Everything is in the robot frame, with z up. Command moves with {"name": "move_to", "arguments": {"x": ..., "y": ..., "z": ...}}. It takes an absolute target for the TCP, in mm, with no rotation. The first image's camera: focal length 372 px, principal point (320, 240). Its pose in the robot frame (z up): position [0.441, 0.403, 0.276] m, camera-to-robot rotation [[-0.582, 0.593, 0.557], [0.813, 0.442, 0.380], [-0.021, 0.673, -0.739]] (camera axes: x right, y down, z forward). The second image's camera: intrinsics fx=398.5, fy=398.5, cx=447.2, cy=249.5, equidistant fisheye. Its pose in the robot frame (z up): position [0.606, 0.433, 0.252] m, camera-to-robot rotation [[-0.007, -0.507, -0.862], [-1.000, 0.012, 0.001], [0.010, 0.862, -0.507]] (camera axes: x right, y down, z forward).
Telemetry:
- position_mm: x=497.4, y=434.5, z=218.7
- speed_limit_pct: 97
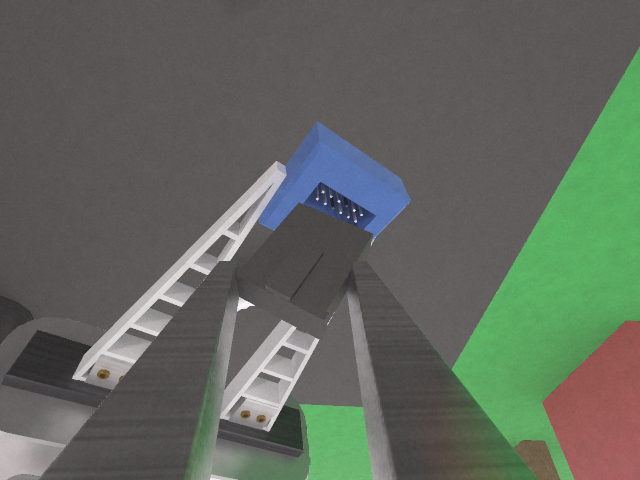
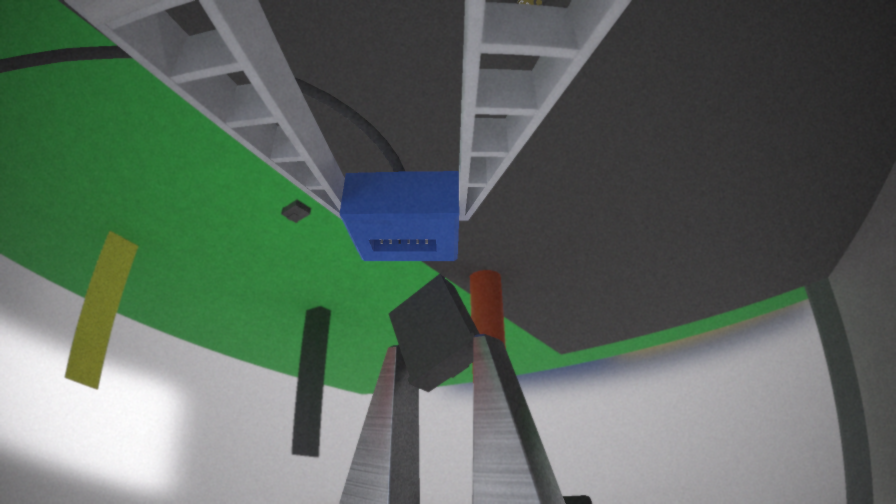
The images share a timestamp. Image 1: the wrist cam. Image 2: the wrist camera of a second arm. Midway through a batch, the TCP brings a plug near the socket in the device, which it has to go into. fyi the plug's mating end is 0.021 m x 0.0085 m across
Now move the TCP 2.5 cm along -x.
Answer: {"name": "move_to", "arguments": {"x": 472.4, "y": 434.5, "z": 218.7}}

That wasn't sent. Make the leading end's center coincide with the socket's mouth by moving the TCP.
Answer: {"name": "move_to", "arguments": {"x": 501.9, "y": 440.4, "z": 201.7}}
